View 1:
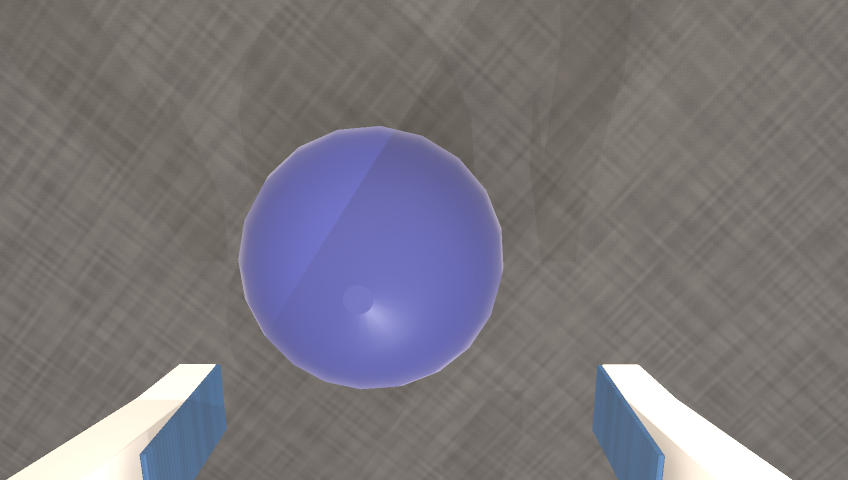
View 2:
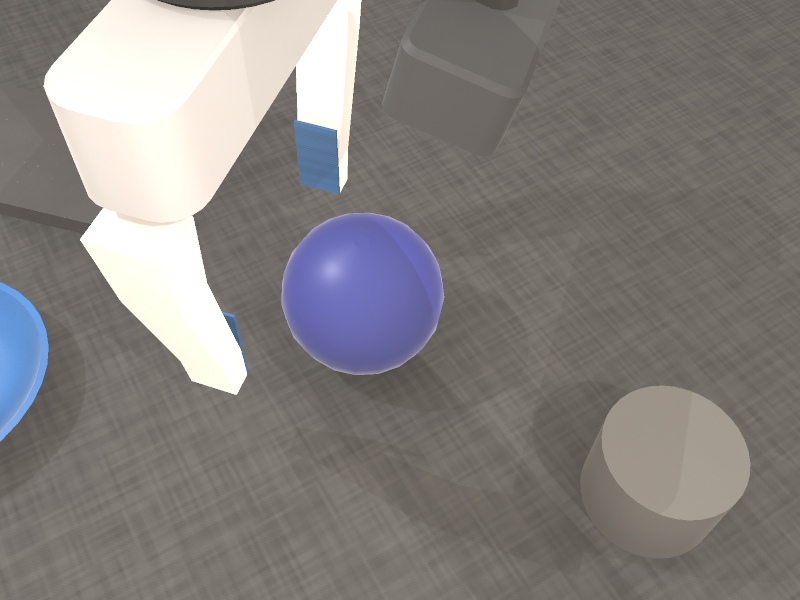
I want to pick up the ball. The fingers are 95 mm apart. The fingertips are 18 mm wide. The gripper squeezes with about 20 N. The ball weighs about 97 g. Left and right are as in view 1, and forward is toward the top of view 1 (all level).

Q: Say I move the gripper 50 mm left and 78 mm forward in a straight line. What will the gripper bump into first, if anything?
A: The ball
